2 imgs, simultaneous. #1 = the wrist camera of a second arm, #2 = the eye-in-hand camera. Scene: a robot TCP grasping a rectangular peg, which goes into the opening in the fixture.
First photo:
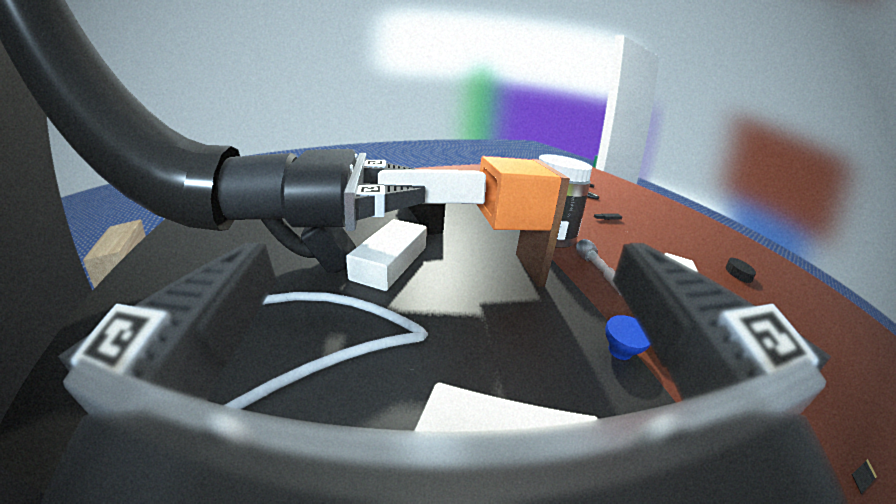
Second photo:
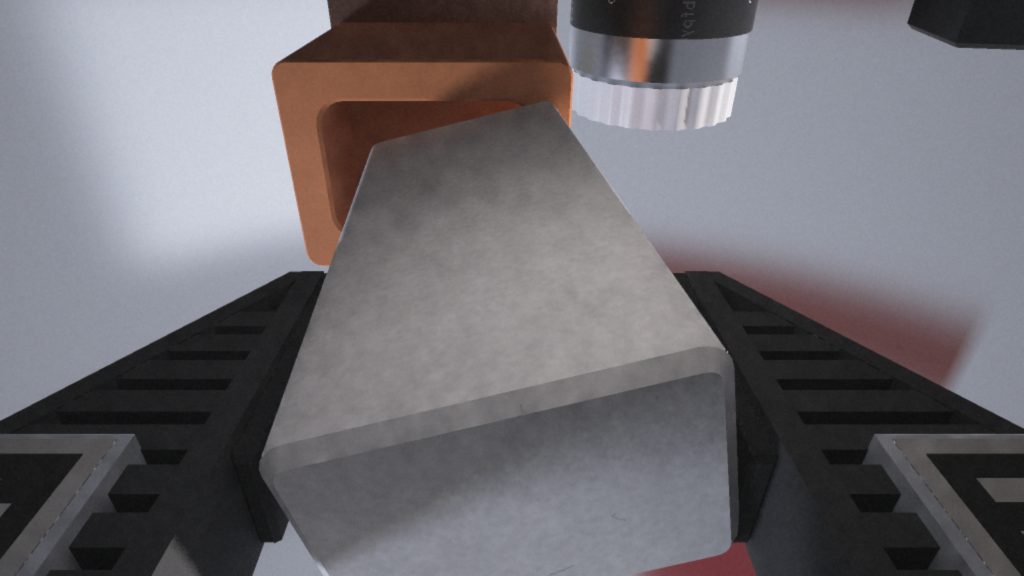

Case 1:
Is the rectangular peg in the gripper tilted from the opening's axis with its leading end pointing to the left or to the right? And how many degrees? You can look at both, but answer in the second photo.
4.5° left

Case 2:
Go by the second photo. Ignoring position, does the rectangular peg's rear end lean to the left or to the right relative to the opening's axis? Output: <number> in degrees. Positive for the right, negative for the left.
4.5

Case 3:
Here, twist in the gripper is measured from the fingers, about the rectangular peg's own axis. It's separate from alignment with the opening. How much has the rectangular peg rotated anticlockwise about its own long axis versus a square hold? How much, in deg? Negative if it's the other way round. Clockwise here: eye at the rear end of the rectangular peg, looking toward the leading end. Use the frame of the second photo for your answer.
12.7

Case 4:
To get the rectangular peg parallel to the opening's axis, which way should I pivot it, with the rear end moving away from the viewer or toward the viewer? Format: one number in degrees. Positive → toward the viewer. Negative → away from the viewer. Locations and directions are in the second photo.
-3.2

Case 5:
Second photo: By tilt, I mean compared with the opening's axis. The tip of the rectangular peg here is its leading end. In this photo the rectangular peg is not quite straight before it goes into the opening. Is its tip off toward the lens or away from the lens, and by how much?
Away from the lens, 3.2°

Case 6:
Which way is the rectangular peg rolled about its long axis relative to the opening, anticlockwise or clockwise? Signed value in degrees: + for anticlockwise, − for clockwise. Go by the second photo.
12.6

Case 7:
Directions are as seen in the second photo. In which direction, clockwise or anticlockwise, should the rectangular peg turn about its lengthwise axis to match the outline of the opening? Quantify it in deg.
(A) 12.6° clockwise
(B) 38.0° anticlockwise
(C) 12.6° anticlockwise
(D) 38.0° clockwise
A

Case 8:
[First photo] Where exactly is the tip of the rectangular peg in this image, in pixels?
(481, 186)

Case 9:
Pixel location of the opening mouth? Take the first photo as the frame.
(487, 190)

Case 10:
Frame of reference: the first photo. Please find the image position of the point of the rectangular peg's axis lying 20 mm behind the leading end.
(454, 186)

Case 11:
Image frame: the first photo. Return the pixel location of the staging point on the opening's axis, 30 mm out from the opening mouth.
(446, 189)

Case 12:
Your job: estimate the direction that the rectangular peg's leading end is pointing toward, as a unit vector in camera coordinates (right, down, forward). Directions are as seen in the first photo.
[1.00, 0.00, 0.08]

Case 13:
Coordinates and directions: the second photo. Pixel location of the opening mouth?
(429, 173)

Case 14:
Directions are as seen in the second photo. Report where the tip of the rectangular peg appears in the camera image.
(475, 178)

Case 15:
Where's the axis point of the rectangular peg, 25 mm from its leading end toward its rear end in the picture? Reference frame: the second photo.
(483, 237)

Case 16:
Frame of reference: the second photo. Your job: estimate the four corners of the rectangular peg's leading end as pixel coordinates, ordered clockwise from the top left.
(376, 148), (548, 105), (567, 206), (409, 245)

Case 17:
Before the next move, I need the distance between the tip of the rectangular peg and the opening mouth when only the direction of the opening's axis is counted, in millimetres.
2

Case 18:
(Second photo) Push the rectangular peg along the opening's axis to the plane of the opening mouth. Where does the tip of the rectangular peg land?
(476, 174)

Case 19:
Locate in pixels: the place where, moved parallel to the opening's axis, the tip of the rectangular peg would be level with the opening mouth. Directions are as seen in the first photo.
(484, 187)

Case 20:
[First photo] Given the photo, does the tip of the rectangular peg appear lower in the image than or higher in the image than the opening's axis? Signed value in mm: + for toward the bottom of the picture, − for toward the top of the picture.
-3

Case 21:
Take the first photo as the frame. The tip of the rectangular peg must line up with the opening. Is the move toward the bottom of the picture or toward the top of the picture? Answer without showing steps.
Down
